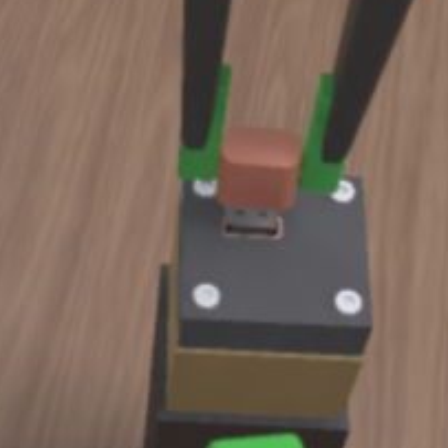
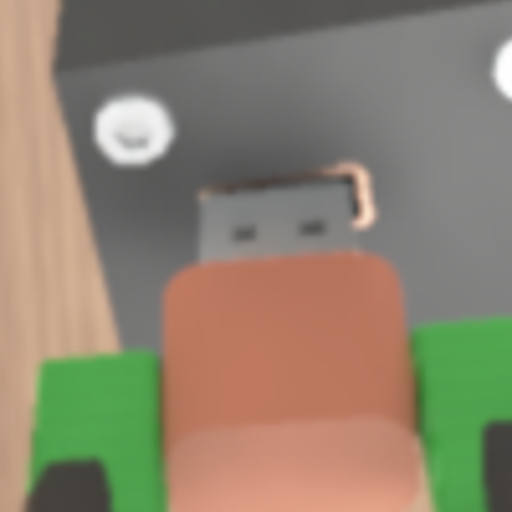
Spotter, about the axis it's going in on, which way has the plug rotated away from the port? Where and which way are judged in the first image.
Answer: Clockwise
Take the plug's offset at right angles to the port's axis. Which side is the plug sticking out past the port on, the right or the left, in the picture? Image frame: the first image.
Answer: left
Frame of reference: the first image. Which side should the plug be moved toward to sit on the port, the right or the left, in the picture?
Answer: right
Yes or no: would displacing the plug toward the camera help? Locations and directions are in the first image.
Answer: Yes
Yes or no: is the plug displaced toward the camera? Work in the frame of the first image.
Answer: No
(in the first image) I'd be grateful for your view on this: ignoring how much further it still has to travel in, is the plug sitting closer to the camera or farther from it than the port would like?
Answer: farther
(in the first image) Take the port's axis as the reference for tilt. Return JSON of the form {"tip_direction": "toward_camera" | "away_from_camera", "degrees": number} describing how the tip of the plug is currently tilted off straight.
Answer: {"tip_direction": "away_from_camera", "degrees": 3}
